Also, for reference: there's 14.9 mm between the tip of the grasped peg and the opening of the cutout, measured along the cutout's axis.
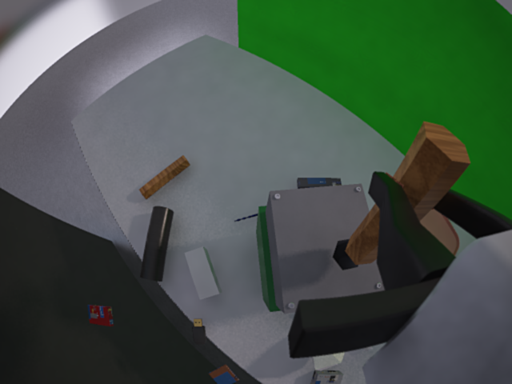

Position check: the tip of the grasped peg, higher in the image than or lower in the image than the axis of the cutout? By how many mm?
0.1 mm higher
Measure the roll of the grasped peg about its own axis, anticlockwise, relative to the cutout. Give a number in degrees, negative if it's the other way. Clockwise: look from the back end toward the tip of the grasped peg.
-7
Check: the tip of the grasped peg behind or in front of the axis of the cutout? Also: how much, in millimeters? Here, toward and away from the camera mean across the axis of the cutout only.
3.9 mm behind
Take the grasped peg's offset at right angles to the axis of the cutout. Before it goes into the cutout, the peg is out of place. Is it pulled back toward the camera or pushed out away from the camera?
Pushed out
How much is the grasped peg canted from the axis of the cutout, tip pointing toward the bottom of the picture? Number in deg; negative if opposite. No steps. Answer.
14
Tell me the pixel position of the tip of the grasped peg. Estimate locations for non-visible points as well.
(361, 249)
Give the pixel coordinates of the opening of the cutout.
(348, 254)
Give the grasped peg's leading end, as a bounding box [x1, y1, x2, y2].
[345, 235, 375, 264]
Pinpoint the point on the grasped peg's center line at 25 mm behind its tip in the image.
(376, 234)
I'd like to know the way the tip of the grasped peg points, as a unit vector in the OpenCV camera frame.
[0.02, 0.61, 0.80]
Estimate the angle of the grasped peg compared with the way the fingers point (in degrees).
64
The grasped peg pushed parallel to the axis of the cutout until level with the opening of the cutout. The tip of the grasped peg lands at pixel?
(352, 252)
